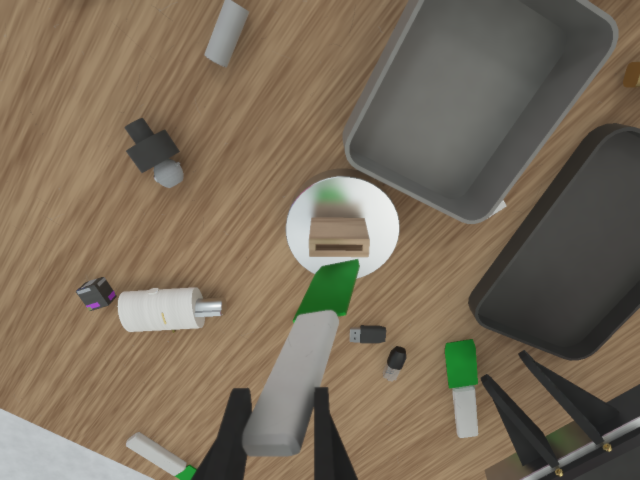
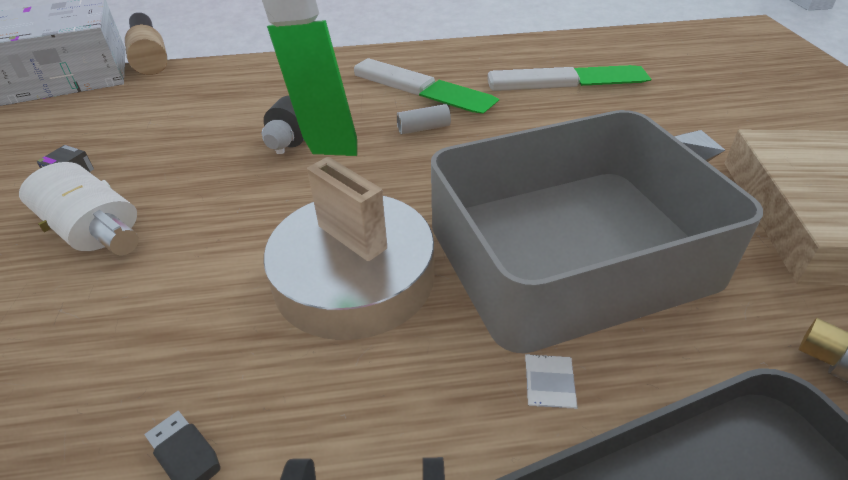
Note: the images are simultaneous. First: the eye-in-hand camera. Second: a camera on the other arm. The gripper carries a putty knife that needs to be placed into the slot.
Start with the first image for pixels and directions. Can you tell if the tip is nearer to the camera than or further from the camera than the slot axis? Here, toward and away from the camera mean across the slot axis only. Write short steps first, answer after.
The first image: tip at [340, 262], slot at [339, 248]
The second image: tip at [334, 154], slot at [343, 178]
Let g be the gap along the axis, d the offset away from the first image's camera, and s the offset to the right in the first image
s ≈ 0.0 mm
In the first image it looks 8.8 mm out along the axis: 0.45 g + 0.89 d = 8.8
In the second image it looks 10.3 mm out along the axis: 0.82 g - 0.36 d - 0.45 s = 10.3
Solving: g = 13.8 mm, d = 2.9 mm
Answer: Further
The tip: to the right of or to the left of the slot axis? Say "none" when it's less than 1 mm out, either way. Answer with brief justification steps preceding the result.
Tip at [340, 262], slot at [339, 248]
Gap along the axis ≈ 13.9 mm
Pushed straight in, it lands at [339, 252]
Its miss has a component of 0.0 px to the right
Scale that way ≈ 1.61 px/mm
Offset = 0.0 / 1.61 = 0.0 mm
Answer: none
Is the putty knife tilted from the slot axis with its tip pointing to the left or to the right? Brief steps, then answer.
Tip at [340, 262]
50 mm back along its center line: [320, 313]
If it were straight, that would be at [342, 314]
The difference has a component of 22.3 px to the left
At about 2.13 px/mm, that's 22.3 / 2.13 = 10.5 mm
Its back end leans asin(10.5 / 50) = 12° that way, so its tip points to the right
Answer: Right
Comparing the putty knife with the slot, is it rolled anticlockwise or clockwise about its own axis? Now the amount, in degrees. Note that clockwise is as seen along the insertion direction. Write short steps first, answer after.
Across its tip, its midline runs from [322, 266] to [358, 259]
Matched to the slot, that would run from [321, 260] to [358, 265]
So it's rolled about 19° anticlockwise
Answer: Anticlockwise, 19 deg
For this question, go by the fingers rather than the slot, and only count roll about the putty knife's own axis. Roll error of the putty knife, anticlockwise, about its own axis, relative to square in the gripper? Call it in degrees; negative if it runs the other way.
19
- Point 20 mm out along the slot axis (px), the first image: [340, 263]
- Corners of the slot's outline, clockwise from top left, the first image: [315, 244], [362, 245], [362, 251], [315, 250]
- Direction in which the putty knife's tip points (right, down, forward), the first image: [0.23, -0.42, 0.88]
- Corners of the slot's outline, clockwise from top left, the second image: [319, 167], [326, 163], [369, 189], [361, 194]
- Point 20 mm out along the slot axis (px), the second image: [337, 139]
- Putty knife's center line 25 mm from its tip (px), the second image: [317, 97]
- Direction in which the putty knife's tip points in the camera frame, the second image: [0.18, 0.82, 0.55]
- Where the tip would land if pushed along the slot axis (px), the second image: [338, 181]
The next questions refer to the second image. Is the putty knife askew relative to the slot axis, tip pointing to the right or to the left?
Right
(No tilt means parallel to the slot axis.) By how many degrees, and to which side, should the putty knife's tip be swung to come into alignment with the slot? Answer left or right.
7 degrees, left
